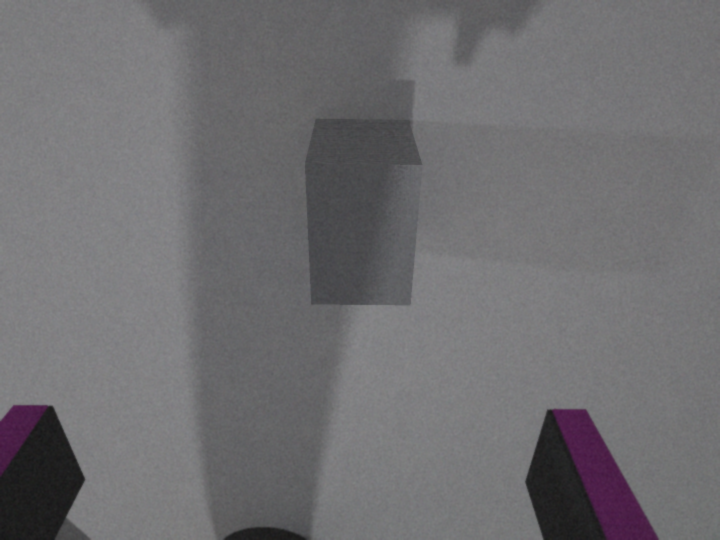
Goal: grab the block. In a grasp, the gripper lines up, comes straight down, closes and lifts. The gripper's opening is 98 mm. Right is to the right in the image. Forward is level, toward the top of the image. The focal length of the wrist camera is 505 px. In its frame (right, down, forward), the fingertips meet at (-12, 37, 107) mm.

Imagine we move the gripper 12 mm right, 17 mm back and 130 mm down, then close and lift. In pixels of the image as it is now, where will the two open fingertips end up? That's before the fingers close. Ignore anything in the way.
(249, 227) and (468, 230)

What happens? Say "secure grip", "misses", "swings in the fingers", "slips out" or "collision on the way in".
secure grip
